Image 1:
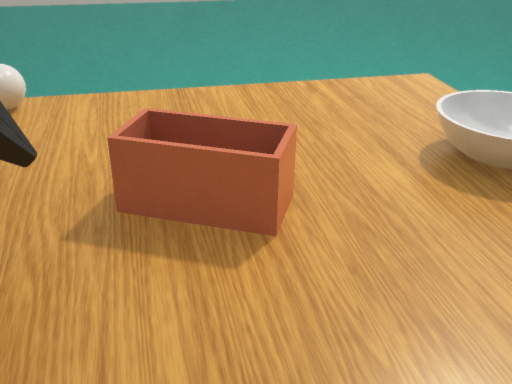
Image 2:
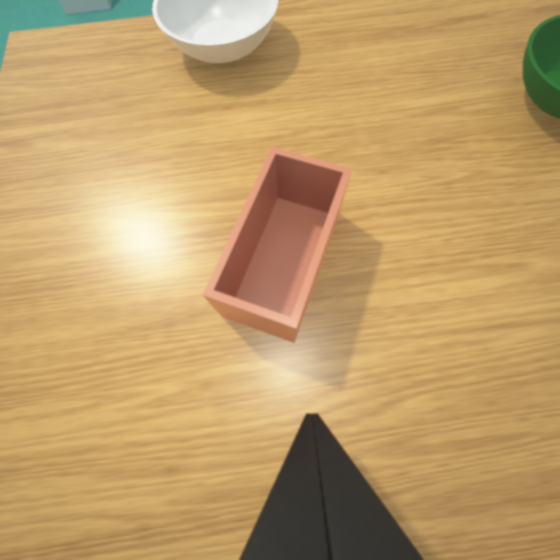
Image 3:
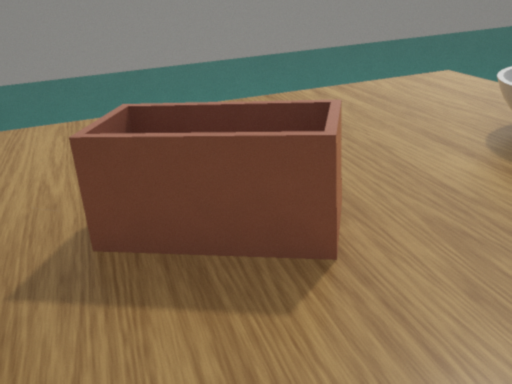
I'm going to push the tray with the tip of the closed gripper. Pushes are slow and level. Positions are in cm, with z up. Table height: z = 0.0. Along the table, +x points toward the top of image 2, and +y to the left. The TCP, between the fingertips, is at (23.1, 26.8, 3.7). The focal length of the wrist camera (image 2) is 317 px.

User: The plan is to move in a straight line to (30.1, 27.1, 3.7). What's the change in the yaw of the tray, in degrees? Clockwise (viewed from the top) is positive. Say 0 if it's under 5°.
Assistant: 11

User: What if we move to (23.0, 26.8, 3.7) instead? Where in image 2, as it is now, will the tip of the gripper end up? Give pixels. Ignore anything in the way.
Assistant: (311, 420)

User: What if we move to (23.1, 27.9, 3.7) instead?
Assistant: (287, 418)
